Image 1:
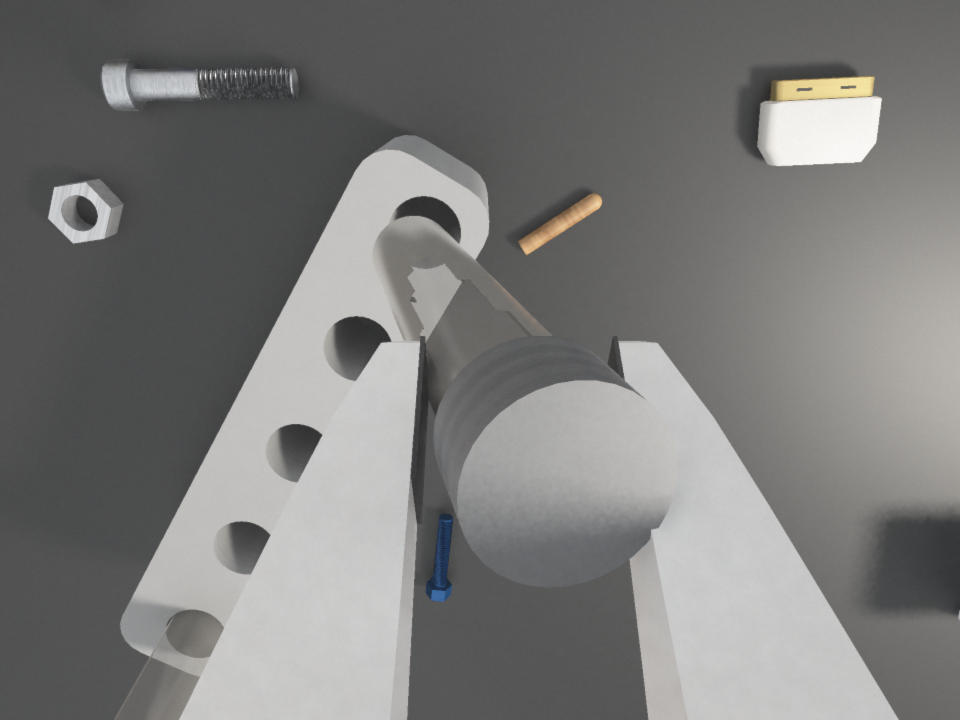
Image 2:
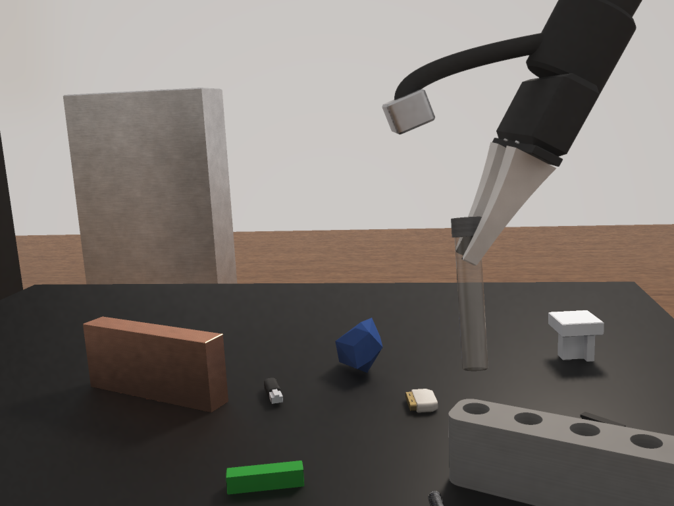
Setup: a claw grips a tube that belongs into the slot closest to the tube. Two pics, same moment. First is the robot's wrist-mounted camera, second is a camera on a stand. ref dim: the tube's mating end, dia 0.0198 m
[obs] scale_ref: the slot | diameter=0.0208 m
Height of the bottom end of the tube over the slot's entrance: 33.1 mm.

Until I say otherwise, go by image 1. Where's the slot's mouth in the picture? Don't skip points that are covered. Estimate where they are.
(424, 233)
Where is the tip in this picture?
(412, 256)
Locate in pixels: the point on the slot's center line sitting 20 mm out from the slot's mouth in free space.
(419, 247)
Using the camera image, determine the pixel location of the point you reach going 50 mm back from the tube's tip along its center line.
(450, 311)
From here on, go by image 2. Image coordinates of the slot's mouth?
(476, 408)
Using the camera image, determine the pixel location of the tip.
(475, 369)
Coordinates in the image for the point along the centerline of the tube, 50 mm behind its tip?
(471, 304)
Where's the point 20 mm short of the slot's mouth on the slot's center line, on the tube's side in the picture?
(476, 384)
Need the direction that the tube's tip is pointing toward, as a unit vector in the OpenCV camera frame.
[0.06, 1.00, -0.01]
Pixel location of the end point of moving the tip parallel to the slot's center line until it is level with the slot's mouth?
(475, 408)
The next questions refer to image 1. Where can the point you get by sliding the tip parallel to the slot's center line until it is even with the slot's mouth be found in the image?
(422, 230)
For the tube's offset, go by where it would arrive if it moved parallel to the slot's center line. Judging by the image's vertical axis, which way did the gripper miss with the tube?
Up
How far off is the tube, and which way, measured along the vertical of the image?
1 mm toward the top
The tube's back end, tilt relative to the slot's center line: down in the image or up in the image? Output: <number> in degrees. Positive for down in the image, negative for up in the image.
-1
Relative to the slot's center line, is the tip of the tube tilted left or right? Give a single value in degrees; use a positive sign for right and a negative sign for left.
-13
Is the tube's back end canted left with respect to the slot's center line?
No
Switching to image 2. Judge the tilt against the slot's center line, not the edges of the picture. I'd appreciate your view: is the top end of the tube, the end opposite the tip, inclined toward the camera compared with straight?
No
